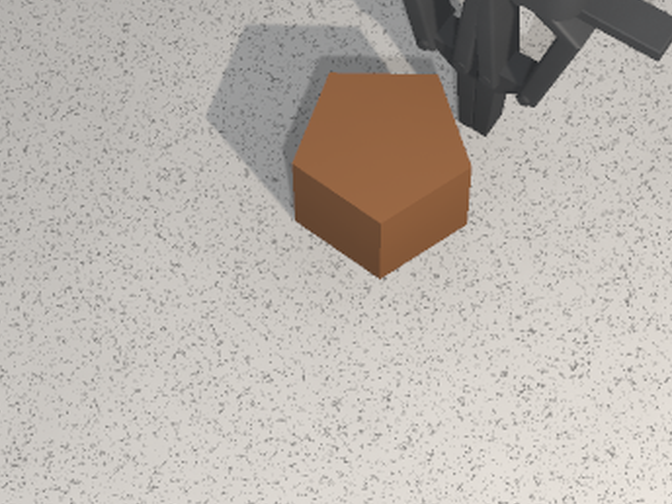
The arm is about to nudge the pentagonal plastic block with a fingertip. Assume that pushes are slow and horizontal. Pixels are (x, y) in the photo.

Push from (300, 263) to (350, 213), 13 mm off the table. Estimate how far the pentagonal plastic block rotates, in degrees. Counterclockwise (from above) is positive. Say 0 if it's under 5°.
0
